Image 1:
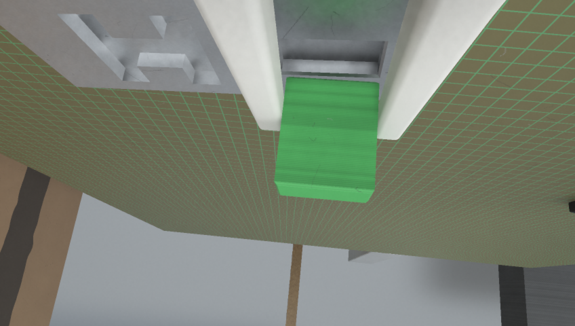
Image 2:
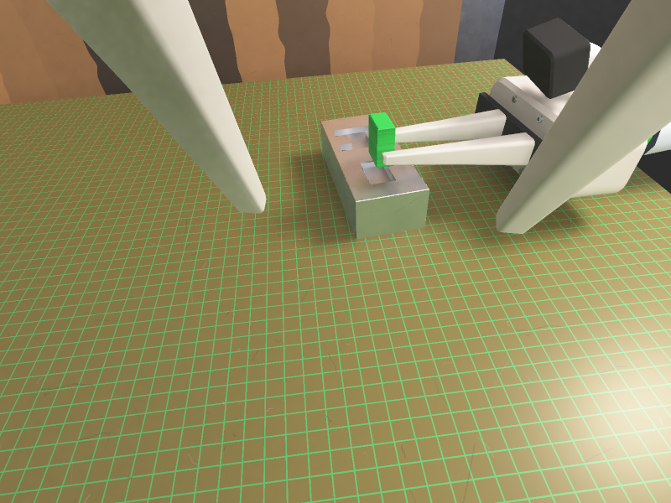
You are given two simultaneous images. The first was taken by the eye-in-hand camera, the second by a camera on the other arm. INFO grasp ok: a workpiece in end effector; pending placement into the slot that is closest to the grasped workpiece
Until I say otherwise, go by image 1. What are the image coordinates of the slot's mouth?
x=328, y=59
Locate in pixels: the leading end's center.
x=331, y=88
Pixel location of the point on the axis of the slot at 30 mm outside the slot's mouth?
x=321, y=158
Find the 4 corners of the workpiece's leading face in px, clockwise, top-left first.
x=289, y=76, x=376, y=82, x=370, y=100, x=292, y=95
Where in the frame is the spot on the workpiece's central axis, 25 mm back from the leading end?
x=324, y=176
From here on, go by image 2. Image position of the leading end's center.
x=380, y=159
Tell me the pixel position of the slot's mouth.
x=377, y=171
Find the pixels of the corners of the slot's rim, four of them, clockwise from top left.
x=360, y=163, x=382, y=159, x=394, y=180, x=371, y=183
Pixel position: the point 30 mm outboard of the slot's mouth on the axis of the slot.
x=378, y=133
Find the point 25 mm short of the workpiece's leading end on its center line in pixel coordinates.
x=381, y=126
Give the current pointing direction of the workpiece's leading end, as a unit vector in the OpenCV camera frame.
[0.05, 0.74, 0.68]
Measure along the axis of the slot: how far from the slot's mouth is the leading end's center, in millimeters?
10.4 mm
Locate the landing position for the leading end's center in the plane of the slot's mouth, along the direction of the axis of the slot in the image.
x=380, y=171
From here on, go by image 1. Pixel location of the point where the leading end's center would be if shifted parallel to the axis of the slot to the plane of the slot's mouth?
x=334, y=55
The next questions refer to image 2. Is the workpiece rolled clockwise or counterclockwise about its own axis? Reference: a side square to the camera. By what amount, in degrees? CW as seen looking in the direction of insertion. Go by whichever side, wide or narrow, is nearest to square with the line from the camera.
Counterclockwise, 15.7°
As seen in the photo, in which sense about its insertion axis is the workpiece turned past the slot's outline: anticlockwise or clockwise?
clockwise
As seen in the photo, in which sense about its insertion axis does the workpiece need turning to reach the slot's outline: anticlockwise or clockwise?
anticlockwise
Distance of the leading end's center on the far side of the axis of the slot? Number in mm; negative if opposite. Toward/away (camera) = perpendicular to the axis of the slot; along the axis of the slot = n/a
-0.8
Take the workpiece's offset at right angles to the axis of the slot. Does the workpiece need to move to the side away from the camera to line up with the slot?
Yes
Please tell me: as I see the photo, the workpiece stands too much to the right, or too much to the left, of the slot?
Too much to the right
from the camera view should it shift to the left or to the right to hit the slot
to the left
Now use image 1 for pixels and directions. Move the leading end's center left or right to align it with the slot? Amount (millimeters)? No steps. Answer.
Left, 1.4 mm
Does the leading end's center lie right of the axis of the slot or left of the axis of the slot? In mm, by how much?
Right, 1.4 mm
